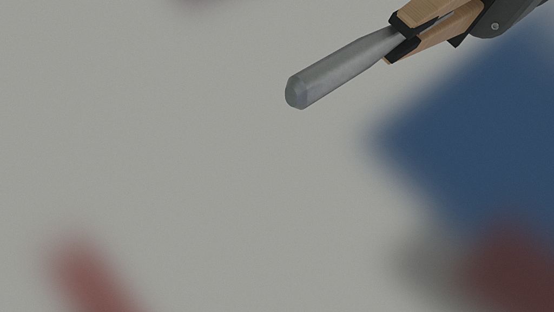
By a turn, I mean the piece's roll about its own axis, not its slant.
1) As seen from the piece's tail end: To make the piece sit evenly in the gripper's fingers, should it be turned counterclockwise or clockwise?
Counterclockwise
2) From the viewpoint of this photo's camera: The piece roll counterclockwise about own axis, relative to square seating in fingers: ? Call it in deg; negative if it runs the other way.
24
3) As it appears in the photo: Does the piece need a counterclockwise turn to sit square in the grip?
No
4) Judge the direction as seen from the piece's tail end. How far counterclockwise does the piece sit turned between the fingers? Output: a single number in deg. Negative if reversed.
-24
